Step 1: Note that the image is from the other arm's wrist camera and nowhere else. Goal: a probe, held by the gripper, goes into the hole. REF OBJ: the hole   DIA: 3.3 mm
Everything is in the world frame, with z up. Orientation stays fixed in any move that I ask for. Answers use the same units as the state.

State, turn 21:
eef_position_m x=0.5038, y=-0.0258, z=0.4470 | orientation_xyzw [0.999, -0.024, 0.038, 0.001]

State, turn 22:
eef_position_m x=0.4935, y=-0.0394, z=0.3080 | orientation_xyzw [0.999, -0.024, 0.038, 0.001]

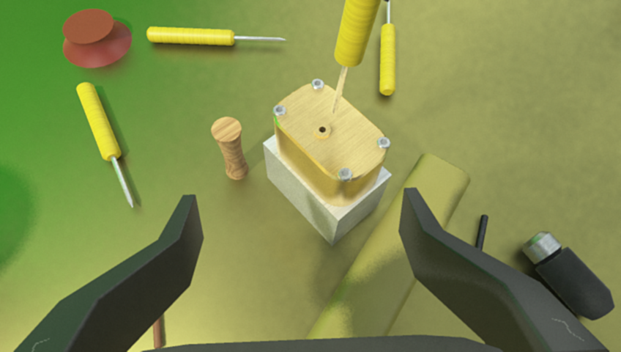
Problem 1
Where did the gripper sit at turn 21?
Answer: x=0.5038, y=-0.0258, z=0.4470
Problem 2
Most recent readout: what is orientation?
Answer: [0.999, -0.024, 0.038, 0.001]
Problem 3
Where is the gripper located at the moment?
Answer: x=0.4935, y=-0.0394, z=0.3080
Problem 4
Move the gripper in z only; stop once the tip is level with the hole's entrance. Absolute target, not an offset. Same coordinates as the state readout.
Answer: x=0.4935, y=-0.0394, z=0.3062
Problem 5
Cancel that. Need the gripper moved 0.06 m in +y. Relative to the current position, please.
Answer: x=0.0000, y=0.0600, z=0.0000
